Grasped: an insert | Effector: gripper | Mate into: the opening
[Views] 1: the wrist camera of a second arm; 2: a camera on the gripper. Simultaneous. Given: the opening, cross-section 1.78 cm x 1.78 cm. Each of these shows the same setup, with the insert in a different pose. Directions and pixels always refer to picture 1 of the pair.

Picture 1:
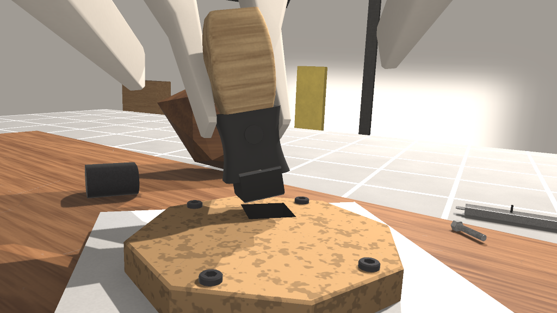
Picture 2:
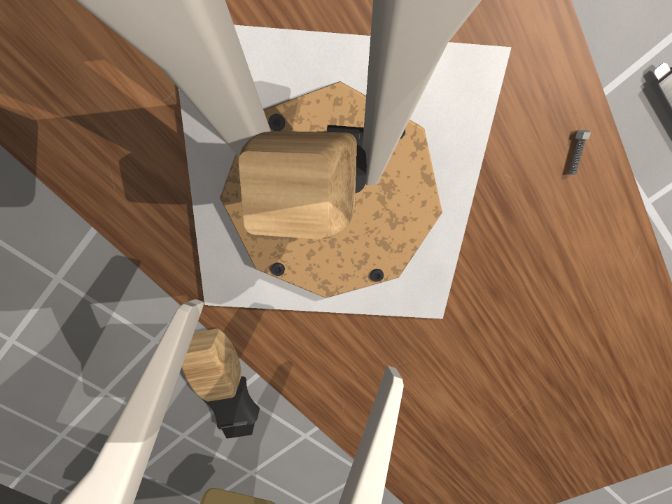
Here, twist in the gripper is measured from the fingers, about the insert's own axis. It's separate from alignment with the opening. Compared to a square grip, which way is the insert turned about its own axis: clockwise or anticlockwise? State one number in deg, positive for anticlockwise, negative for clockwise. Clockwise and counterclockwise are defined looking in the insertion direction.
-5

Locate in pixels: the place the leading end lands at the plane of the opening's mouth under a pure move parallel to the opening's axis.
(258, 210)

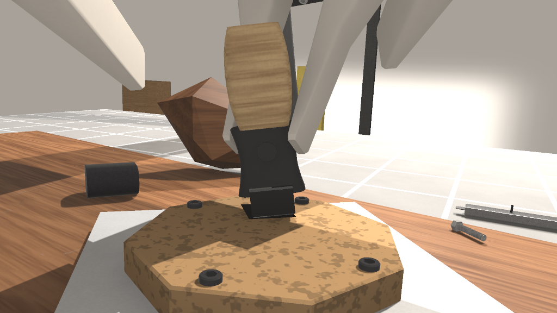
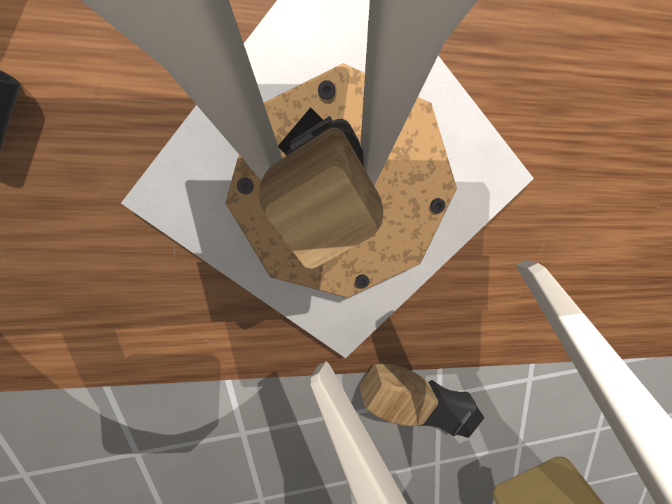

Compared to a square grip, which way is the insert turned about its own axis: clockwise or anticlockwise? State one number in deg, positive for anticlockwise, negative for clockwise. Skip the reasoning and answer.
+27

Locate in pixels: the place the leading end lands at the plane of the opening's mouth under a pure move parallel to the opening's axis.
(274, 212)

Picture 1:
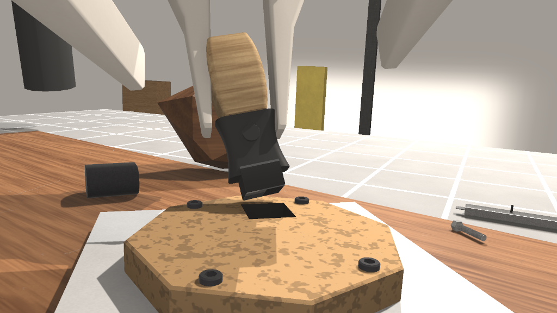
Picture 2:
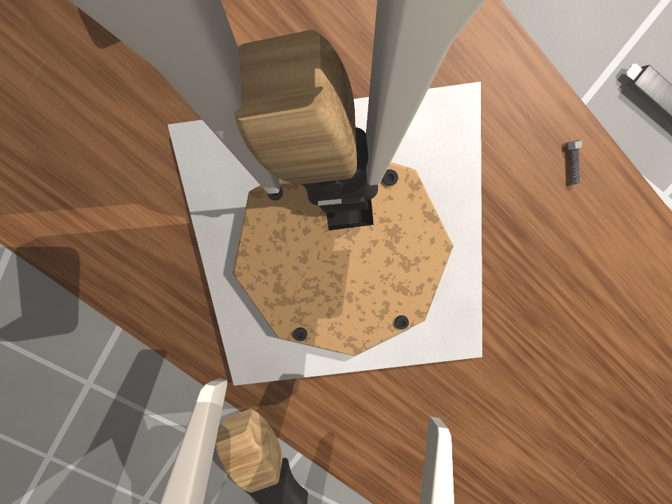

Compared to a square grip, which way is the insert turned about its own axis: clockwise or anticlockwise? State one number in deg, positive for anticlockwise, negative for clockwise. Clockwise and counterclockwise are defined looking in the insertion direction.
-3

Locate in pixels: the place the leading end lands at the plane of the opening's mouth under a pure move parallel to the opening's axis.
(263, 205)

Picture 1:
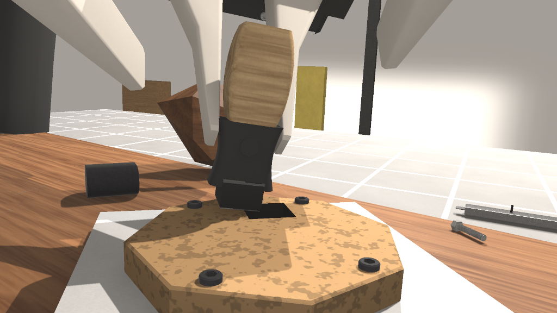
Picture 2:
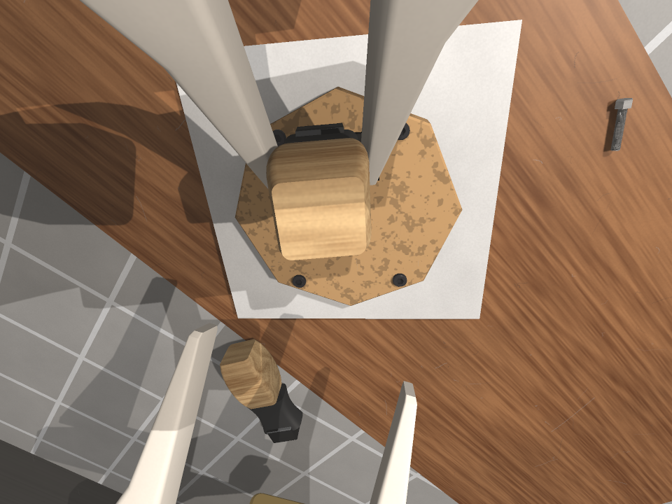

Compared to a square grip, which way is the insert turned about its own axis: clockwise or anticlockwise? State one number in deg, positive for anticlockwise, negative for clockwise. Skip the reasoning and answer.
0

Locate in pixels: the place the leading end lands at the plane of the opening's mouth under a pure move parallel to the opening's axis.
(236, 207)
